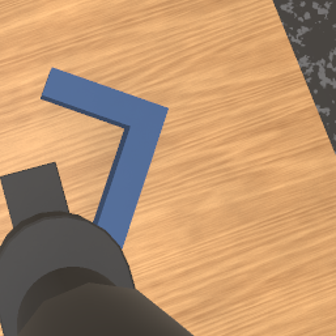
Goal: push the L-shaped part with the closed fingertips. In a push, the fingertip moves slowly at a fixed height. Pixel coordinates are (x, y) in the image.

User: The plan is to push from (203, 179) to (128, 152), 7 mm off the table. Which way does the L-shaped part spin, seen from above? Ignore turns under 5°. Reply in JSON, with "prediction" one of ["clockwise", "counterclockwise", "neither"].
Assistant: {"prediction": "neither"}
